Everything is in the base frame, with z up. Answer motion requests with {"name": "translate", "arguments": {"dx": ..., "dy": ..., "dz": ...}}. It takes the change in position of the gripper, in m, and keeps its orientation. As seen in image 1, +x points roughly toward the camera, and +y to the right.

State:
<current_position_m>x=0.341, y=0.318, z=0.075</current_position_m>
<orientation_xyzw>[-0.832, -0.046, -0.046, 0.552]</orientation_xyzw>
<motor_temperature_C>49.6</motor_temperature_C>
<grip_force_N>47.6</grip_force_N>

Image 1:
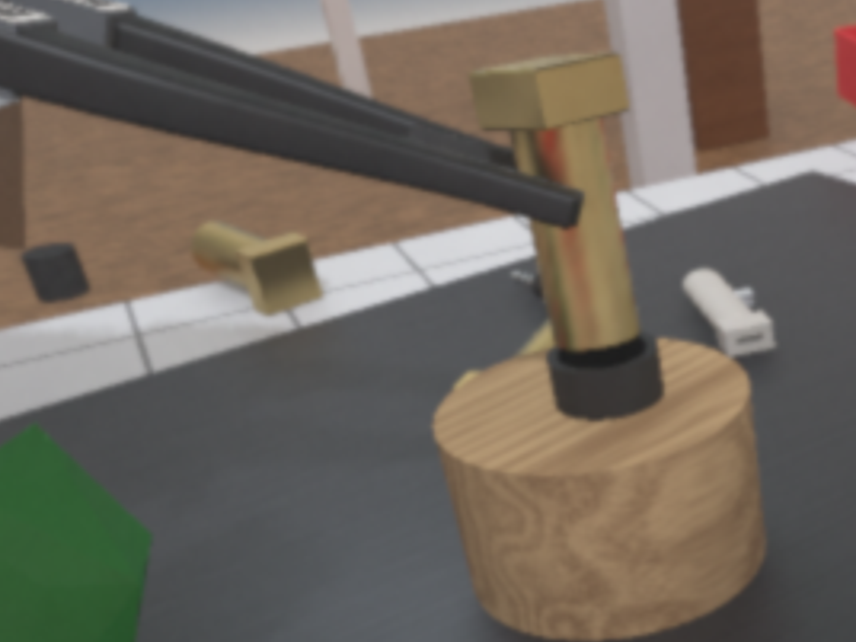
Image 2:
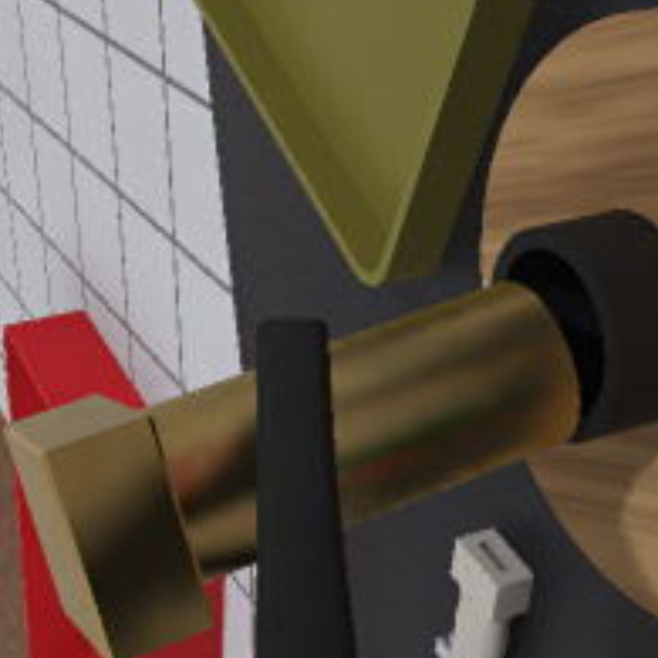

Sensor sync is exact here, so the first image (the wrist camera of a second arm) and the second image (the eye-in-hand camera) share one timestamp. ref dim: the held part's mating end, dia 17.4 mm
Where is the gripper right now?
x=0.341, y=0.318, z=0.075
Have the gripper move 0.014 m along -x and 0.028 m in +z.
{"name": "translate", "arguments": {"dx": -0.014, "dy": 0.000, "dz": 0.028}}
